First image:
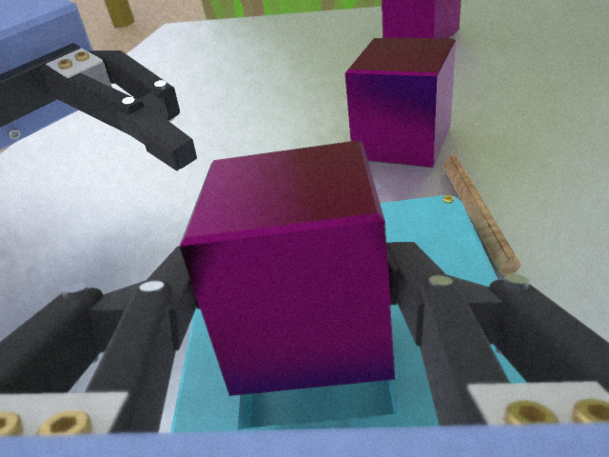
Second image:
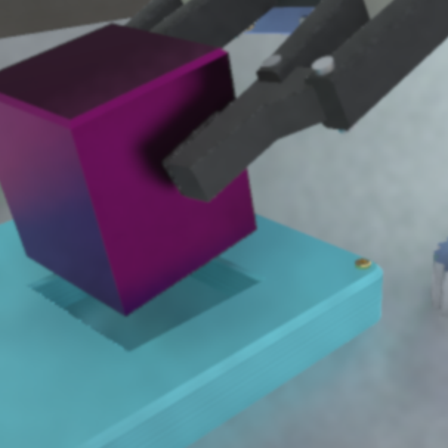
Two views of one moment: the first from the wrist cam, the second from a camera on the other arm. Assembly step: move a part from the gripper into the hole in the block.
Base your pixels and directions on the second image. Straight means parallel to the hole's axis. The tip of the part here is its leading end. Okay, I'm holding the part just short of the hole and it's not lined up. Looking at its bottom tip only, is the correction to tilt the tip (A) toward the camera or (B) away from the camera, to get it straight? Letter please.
A
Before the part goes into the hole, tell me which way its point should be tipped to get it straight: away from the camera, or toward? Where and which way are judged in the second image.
Toward
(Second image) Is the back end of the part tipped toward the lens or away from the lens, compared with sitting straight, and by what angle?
Toward the lens, 5°
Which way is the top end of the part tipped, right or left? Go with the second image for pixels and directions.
It's tipped left.
